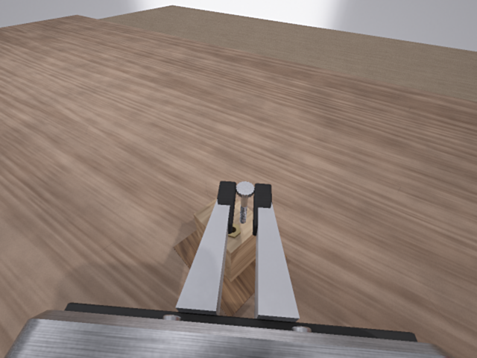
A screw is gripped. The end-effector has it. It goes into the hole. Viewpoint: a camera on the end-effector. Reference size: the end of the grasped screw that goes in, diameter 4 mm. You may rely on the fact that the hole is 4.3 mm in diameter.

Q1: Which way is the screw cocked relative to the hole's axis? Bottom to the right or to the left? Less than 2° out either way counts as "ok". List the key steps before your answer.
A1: Bottom at (242, 221)
30 mm back along its center line: (245, 189)
If it were straight, that would be at (244, 189)
The difference has a component of 0.4 px to the right
At about 1.92 px/mm, that's 0.4 / 1.92 = 0.2 mm
Its upper end leans asin(0.2 / 30) = 0° that way
So: ok
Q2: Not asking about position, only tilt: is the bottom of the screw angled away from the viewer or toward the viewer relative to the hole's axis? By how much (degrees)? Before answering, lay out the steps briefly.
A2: Bottom at (242, 221)
30 mm back along its center line: (245, 189)
If it were straight, that would be at (244, 189)
The difference has a component of 0.4 px away from the viewer
At about 1.45 px/mm, that's 0.4 / 1.45 = 0.3 mm
Its upper end leans asin(0.3 / 30) = 1° that way, so its bottom points toward the viewer
So: toward, 1°
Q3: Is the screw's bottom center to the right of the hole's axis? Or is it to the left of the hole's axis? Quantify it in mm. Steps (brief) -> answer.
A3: Bottom at (242, 221), hole at (232, 229)
Gap along the axis ≈ 8.0 mm
Pushed straight in, it lands at (242, 228)
Its miss has a component of 9.3 px to the right
Scale that way ≈ 1.55 px/mm
Offset = 9.3 / 1.55 = 6.0 mm
So: right, 6.0 mm
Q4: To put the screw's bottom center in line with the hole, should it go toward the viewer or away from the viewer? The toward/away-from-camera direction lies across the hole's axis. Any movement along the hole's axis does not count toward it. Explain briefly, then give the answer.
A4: Bottom at (242, 221), hole at (232, 229)
Gap along the axis ≈ 8.0 mm
Pushed straight in, it lands at (242, 228)
Its miss has a component of 1.9 px away from the viewer
Scale that way ≈ 1.37 px/mm
Offset = 1.9 / 1.37 = 1.4 mm
So: toward
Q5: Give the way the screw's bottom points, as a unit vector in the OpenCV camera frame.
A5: [-0.03, 0.70, 0.72]
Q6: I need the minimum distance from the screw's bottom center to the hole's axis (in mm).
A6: 6.2 mm
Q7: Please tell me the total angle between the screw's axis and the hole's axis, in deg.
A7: 1°
